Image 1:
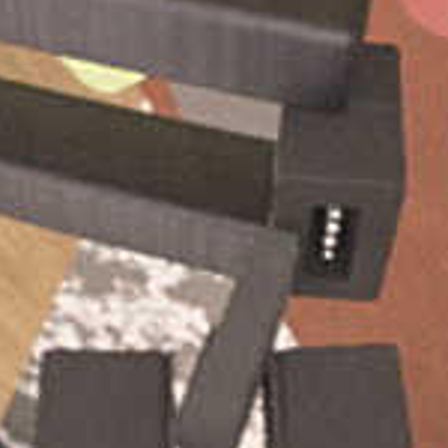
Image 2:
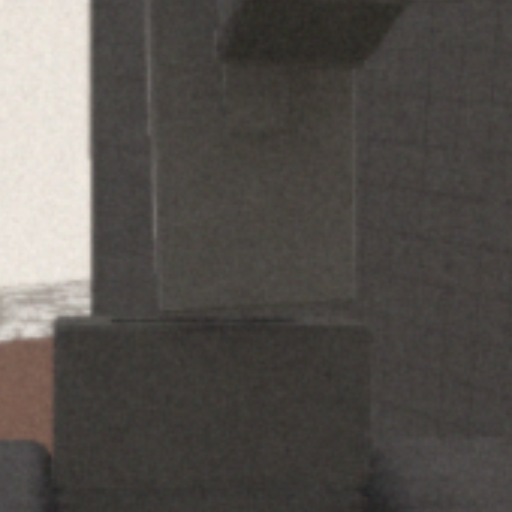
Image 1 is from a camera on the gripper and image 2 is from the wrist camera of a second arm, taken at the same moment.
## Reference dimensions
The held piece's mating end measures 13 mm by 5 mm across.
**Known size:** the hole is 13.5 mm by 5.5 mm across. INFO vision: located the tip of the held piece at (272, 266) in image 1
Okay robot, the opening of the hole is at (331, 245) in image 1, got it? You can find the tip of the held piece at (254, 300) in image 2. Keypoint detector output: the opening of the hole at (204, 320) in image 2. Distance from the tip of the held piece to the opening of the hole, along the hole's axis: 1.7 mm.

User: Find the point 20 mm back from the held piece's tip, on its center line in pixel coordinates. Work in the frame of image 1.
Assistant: (222, 407)
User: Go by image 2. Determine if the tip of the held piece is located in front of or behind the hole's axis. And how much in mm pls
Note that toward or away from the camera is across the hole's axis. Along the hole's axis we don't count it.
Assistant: in front, 6 mm
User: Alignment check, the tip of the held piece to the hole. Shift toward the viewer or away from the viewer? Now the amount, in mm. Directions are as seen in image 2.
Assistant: away, 6 mm
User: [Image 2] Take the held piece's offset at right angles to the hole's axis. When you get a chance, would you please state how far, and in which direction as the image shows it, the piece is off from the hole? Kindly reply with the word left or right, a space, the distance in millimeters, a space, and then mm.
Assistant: right 3 mm
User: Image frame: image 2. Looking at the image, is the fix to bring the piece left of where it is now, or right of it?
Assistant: The fix is to bring it left.
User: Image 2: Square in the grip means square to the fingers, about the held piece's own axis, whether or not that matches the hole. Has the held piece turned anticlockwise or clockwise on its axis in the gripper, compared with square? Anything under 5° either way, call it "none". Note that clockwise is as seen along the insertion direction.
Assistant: none
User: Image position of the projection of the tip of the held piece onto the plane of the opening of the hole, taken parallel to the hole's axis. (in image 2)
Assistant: (253, 325)
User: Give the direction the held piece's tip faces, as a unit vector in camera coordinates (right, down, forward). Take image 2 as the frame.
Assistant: [0.06, 0.93, 0.35]
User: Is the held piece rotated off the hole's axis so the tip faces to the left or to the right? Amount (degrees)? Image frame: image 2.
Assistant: right, 2.3°
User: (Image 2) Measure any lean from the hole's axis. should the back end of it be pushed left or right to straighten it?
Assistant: right
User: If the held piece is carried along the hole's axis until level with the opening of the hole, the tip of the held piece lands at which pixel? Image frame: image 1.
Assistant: (273, 255)
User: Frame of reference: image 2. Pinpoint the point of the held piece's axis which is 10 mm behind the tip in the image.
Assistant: (250, 151)
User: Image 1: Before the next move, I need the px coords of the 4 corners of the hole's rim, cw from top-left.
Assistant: (312, 204), (363, 208), (348, 281), (301, 278)
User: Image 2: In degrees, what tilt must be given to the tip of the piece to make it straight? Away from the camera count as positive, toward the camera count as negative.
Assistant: -11.0°
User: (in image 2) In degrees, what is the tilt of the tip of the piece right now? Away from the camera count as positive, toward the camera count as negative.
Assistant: +11.0°
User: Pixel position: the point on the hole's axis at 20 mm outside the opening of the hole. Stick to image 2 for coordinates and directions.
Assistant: (207, 32)
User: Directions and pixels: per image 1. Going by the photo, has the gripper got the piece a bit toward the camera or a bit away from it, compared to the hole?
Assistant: A bit away from the camera, 2 mm.
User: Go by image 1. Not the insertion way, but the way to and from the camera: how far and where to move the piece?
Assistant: 2 mm closer to the camera
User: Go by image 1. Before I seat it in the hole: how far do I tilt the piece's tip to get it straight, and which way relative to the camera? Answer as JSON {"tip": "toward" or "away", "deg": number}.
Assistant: {"tip": "toward", "deg": 4.2}
